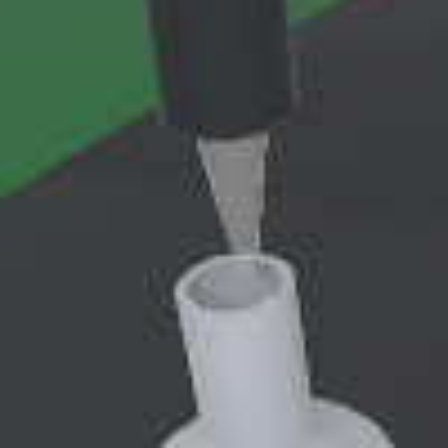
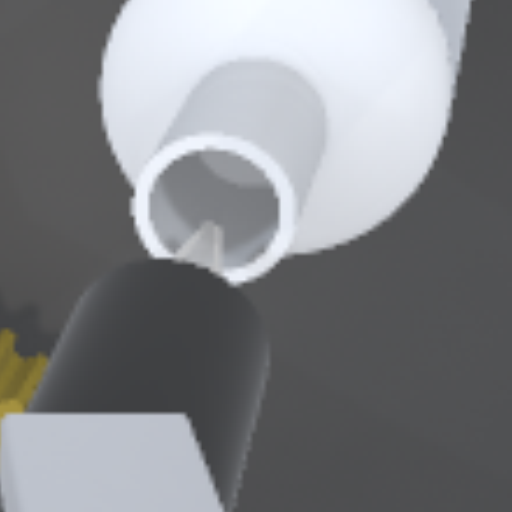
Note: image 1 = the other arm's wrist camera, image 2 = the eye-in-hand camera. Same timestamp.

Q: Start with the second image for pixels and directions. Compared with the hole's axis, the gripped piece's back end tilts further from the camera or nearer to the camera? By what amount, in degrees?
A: 1 degree further
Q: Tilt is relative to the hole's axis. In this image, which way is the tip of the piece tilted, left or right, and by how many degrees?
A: Left, 2 degrees
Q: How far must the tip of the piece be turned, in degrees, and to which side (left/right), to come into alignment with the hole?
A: 2 degrees, right
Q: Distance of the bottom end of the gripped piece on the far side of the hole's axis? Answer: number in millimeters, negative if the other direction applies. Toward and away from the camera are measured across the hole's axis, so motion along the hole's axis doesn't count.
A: 2
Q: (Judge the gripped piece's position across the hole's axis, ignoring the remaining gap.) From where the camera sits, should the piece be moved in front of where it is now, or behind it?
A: in front
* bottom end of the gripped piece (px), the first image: (249, 280)
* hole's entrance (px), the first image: (234, 284)
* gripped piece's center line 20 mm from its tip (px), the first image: (230, 127)
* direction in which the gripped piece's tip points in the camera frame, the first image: [0.07, 0.87, 0.49]
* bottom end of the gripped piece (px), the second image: (210, 230)
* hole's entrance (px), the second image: (213, 211)
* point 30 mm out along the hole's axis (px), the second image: (140, 362)
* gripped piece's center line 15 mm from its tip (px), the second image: (182, 306)
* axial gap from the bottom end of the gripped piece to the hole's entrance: 0 mm
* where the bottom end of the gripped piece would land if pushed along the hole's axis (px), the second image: (211, 230)
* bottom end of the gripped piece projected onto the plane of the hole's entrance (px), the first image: (249, 281)
